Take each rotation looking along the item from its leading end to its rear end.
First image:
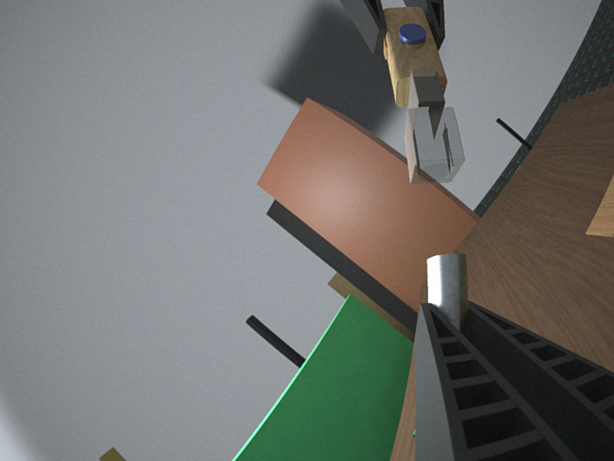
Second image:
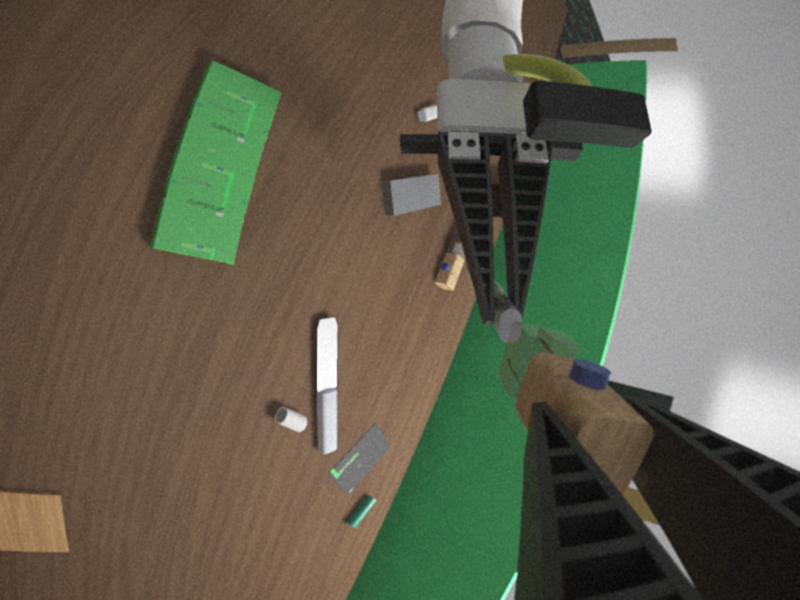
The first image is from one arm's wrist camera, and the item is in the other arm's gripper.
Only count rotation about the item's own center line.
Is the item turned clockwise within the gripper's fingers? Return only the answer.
No

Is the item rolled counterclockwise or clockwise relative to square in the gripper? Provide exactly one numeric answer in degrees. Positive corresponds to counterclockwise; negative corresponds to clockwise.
12

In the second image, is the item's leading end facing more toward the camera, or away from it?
Away
